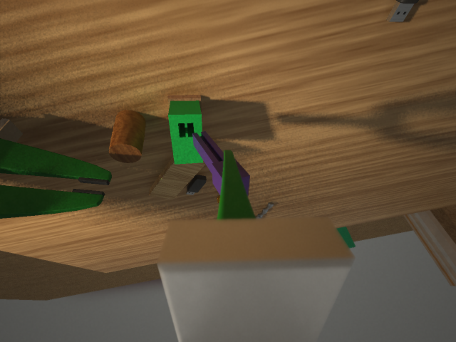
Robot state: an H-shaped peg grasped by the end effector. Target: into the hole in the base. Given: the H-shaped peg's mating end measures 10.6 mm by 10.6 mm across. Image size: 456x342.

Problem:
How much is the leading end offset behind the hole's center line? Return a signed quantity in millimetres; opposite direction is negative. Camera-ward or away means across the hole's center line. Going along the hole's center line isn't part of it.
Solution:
+4
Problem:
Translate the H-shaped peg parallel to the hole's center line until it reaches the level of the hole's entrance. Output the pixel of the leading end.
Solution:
(198, 134)
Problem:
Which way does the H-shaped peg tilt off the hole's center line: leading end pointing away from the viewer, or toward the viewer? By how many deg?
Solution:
0°
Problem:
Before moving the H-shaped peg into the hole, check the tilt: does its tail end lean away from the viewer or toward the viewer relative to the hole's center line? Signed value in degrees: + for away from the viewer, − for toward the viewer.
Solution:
0
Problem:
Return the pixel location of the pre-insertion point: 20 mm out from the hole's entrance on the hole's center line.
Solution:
(186, 141)
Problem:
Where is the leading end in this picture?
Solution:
(199, 138)
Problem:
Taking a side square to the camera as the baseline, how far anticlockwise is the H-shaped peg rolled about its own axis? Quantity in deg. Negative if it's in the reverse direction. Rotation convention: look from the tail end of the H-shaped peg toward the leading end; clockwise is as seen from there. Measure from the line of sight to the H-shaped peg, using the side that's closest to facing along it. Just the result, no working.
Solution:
-29
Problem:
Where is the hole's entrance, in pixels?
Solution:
(186, 130)
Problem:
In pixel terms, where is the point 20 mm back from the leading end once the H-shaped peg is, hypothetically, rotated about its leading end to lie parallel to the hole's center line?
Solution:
(201, 150)
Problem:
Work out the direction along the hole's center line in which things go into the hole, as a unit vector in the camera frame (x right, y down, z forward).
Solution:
[-0.17, -0.57, 0.80]
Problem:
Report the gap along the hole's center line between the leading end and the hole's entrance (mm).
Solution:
7
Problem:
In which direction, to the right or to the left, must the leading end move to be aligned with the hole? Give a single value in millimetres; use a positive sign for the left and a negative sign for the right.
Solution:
+10
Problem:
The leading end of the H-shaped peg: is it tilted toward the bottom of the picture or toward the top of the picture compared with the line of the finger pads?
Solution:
Up
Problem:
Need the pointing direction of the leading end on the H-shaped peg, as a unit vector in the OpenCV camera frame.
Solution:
[-0.41, -0.53, 0.75]
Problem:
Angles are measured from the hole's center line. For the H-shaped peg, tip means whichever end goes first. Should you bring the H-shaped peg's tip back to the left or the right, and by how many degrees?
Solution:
The right, 14°
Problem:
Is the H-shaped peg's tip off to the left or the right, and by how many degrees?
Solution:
The left, 14°
